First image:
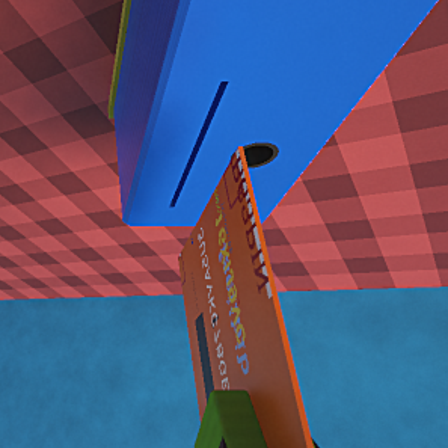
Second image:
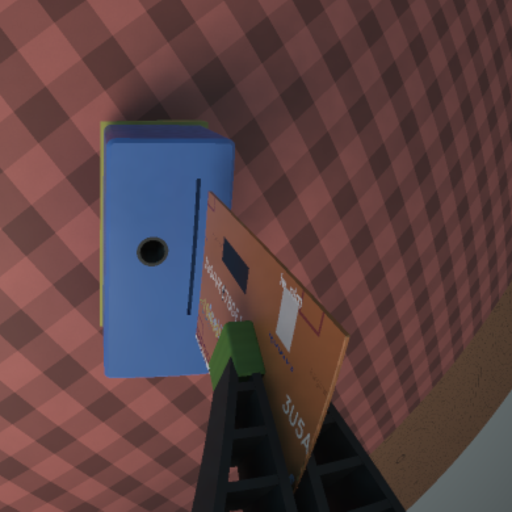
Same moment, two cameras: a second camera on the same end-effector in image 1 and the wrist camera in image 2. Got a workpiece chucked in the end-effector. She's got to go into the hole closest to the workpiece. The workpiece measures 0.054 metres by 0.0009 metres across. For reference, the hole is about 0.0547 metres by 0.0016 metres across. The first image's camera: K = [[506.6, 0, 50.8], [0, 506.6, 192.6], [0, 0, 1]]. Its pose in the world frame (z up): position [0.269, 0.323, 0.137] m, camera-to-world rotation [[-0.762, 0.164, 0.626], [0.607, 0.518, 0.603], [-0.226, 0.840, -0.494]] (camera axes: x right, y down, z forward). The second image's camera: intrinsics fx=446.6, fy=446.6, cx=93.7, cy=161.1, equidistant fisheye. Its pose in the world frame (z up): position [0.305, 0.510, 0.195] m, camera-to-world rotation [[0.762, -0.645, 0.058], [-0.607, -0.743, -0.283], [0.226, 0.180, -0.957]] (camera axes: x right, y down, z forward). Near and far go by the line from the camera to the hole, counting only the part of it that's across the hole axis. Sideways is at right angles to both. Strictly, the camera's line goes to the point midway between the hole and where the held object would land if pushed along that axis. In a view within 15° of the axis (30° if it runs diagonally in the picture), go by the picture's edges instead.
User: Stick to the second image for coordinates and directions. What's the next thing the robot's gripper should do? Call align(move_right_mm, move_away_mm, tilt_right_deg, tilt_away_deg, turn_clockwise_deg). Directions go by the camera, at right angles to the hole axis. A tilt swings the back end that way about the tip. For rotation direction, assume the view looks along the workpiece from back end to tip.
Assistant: align(0.2, 0.2, 0, 0, 0)
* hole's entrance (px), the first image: [193, 155]
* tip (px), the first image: [203, 212]
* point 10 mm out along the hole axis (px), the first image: [199, 189]
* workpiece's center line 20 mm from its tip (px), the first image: [217, 292]
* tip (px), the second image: [203, 268]
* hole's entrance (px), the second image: [194, 250]
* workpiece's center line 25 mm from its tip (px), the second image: [223, 304]
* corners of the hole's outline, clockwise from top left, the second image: [196, 180], [200, 180], [190, 313], [186, 313]
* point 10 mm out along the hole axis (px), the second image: [200, 261]
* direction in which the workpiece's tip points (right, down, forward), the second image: [0.00, -0.19, 0.98]
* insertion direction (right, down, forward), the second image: [0.00, -0.18, 0.98]
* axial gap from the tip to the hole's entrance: 16 mm
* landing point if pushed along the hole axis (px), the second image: [193, 250]
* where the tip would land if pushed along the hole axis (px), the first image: [194, 156]
